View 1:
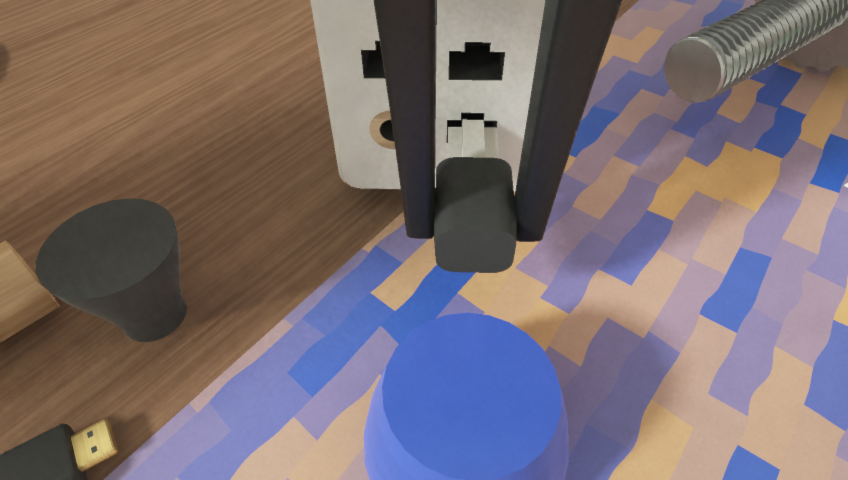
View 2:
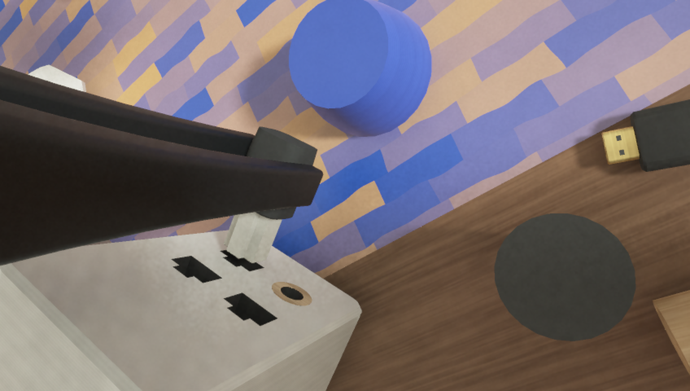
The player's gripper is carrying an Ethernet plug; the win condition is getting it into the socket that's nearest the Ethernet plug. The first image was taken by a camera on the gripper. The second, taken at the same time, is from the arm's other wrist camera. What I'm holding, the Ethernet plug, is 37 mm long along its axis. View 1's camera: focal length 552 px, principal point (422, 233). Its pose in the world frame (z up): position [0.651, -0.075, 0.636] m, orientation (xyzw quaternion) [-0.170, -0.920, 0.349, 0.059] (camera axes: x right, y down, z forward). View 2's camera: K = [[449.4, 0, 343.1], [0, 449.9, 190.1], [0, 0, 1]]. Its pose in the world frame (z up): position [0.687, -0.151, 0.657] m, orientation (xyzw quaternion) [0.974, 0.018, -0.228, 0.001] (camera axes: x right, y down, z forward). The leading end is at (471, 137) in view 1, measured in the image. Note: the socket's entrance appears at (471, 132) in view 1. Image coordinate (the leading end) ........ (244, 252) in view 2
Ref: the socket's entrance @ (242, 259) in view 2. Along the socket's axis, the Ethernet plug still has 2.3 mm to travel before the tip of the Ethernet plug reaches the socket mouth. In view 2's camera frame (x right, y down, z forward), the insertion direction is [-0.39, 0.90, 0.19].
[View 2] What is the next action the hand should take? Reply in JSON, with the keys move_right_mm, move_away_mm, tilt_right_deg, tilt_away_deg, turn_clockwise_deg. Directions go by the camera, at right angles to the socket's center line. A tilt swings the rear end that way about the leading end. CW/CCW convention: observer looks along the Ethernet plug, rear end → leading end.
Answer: {"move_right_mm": 0.1, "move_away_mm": 0.1, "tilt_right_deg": 0, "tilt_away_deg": 0, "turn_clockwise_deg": 0}
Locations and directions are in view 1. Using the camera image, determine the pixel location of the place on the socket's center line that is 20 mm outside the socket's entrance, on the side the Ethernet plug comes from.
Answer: (472, 188)
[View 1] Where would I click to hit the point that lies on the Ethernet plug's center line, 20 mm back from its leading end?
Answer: (473, 194)
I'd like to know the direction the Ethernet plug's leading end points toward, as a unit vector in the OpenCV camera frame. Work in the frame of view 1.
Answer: [0.04, -0.75, 0.66]
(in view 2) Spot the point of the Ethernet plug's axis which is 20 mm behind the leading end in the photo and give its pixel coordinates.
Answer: (268, 191)
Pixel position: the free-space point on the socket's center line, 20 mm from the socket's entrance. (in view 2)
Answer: (266, 198)
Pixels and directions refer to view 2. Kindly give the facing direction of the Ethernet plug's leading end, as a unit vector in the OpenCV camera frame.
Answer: [-0.38, 0.91, 0.19]
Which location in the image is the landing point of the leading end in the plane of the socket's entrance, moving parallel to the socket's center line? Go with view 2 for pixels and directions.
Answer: (241, 259)
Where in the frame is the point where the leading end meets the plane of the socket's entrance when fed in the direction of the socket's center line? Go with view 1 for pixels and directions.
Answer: (471, 131)
